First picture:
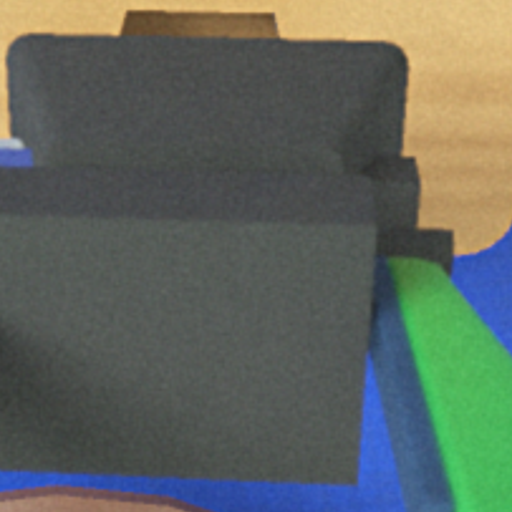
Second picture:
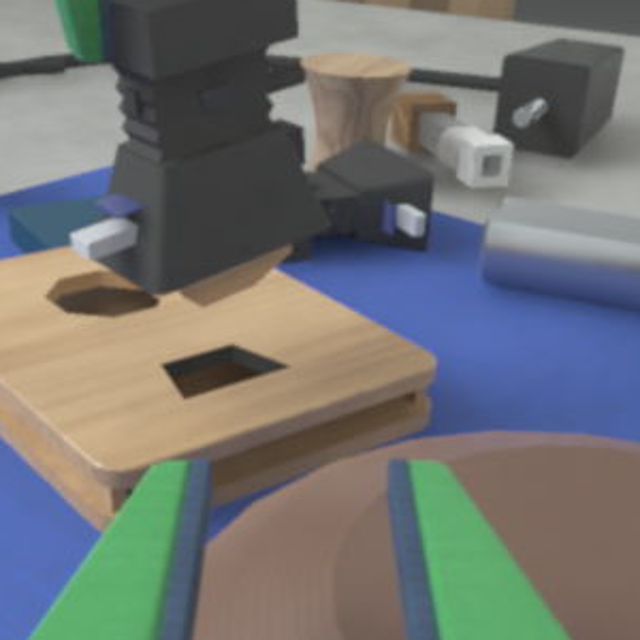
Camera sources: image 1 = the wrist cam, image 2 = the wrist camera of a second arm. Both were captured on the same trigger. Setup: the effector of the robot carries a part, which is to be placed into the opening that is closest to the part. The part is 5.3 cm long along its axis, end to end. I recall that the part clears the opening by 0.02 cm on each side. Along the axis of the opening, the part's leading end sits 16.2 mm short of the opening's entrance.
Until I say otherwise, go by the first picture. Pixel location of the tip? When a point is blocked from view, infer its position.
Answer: (209, 118)
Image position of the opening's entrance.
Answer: (198, 74)
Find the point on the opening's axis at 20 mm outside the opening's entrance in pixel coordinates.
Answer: (211, 130)
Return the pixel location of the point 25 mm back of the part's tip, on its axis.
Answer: (195, 206)
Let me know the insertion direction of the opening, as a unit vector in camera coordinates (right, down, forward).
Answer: [-0.06, -0.45, 0.89]
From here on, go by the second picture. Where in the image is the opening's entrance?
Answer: (217, 368)
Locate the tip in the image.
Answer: (218, 290)
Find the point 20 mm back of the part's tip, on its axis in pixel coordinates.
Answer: (206, 187)
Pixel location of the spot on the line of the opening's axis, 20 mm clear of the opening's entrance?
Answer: (217, 270)
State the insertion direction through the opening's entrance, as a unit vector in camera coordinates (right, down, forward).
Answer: [-0.04, 0.83, 0.56]
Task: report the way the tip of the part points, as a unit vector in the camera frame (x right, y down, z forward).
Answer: [0.05, 0.78, 0.62]
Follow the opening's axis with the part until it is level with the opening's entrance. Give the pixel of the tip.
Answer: (218, 367)
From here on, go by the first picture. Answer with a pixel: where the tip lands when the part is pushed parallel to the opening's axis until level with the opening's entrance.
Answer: (198, 74)
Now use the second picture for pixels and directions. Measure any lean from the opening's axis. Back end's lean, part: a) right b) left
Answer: b
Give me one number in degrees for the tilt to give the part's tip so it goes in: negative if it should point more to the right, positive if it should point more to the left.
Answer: +6°
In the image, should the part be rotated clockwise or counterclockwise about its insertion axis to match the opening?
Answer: clockwise
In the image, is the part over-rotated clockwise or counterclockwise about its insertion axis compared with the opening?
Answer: counterclockwise
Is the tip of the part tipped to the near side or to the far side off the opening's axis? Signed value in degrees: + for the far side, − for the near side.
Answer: 4
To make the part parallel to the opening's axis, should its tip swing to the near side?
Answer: Yes
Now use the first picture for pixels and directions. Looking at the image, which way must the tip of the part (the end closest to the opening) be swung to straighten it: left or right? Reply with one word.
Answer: left
